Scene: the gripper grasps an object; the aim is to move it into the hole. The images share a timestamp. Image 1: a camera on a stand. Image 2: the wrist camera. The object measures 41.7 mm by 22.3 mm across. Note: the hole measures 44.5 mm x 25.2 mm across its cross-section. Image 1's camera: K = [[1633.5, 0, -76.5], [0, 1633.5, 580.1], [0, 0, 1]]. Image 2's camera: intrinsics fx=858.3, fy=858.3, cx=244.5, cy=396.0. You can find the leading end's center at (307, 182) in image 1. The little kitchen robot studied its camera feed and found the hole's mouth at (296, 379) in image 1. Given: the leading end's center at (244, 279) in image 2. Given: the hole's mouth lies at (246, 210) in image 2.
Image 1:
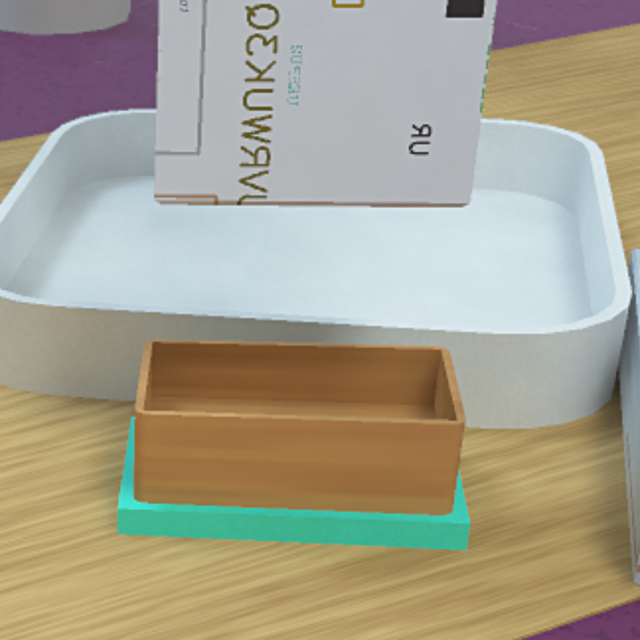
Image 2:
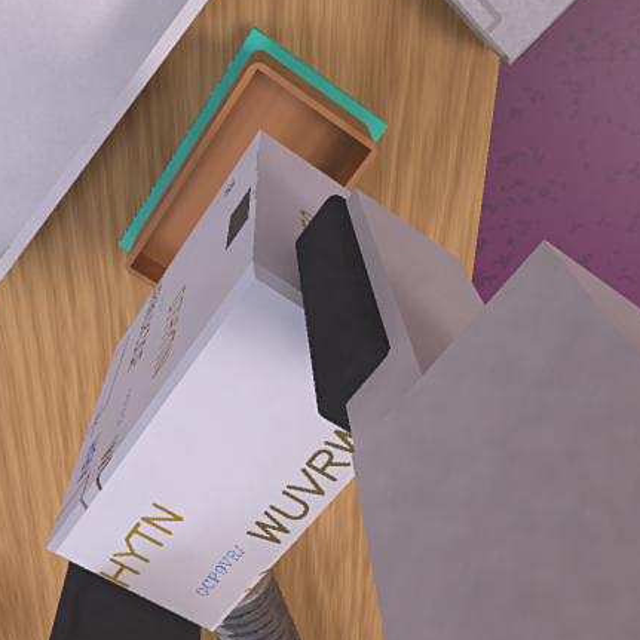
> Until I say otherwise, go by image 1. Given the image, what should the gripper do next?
Shift the object 1.1 mm away from the camera. Then slide it straight in.
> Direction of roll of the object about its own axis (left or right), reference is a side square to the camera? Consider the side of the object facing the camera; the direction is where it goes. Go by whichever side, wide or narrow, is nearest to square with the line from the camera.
right
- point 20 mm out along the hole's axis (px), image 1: (306, 252)
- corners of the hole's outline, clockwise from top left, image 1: (152, 342), (441, 349), (457, 420), (143, 410)
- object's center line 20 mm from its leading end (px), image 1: (318, 37)
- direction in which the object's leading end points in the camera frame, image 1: [0.05, 0.85, 0.52]
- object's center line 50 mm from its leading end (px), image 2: (230, 457)
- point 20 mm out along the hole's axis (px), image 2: (243, 248)
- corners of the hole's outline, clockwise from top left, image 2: (257, 68), (371, 150), (236, 332), (129, 267)
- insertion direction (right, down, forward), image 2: [0.03, -0.50, 0.86]
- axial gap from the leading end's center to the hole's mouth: 30.8 mm
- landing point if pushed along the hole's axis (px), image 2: (248, 216)
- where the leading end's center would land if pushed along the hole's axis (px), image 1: (291, 381)
